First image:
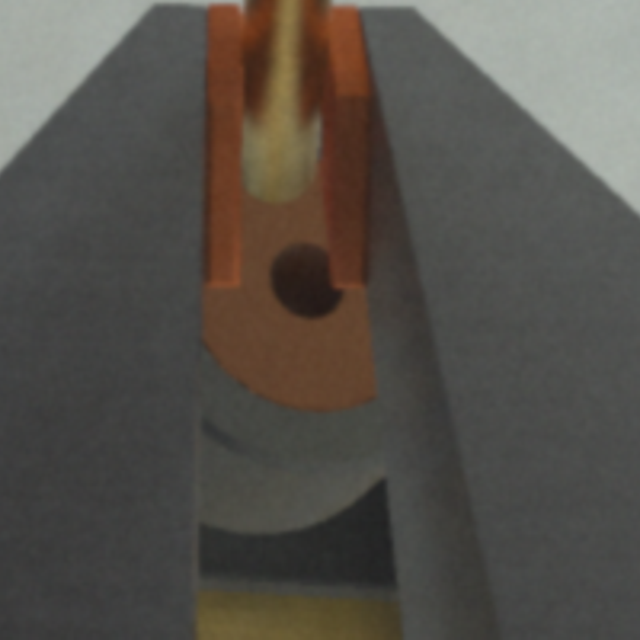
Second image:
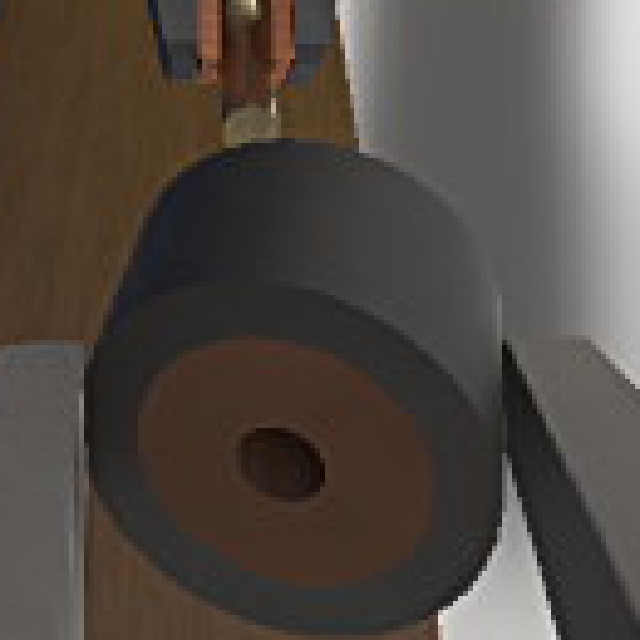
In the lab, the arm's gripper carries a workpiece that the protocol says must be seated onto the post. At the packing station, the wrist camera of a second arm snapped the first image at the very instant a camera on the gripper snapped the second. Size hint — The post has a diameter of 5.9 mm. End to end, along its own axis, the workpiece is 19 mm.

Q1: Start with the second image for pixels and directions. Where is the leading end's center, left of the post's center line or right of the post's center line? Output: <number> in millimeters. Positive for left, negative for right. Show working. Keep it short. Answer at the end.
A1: Leading end at [313, 294], post at [251, 131]
Gap along the axis ≈ 24.4 mm
Pushed straight on, it lands at [282, 132]
Its miss has a component of 30.5 px right
Scale that way ≈ 9.48 px/mm
Offset = 30.5 / 9.48 = 3.2 mm
=> -3.2
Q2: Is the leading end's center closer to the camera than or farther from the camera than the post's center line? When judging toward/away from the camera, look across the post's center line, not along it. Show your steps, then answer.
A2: The second image: leading end at [313, 294], post at [251, 131]
The first image: leading end at [307, 280], post at [276, 166]
Let g be the gap along the axis, d the offset away from the second image's camera, and s the offset to the right in the second image
s ≈ 3.2 mm
In the second image it looks 14.2 mm out along the axis: 0.56 g + 0.83 d - 0.02 s = 14.2
In the first image it looks 9.3 mm out along the axis: 0.39 g - 0.91 d + 0.11 s = 9.3
Solving: g = 24.5 mm, d = 0.7 mm
=> farther
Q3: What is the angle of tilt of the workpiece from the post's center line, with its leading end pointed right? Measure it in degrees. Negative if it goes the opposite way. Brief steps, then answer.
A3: Leading end at [313, 294]
10 mm back along its center line: [297, 377]
If it were straight, that would be at [329, 381]
The difference has a component of 31.1 px left
At about 12.38 px/mm, that's 31.1 / 12.38 = 2.5 mm
Its tail end leans asin(2.5 / 10) = 14° that way, so its leading end points right
=> 14
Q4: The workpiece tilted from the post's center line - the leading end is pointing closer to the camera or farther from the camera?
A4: farther
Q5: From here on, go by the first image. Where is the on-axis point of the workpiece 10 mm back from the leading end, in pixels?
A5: [274, 319]
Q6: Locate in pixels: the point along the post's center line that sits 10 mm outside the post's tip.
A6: [273, 216]
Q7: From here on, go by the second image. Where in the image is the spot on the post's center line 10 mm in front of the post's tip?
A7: [260, 190]
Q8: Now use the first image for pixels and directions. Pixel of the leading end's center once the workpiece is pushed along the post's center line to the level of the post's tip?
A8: [319, 165]
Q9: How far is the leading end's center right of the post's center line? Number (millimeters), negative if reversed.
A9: 3.3
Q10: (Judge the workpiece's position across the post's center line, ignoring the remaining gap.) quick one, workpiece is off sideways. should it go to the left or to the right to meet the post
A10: to the left
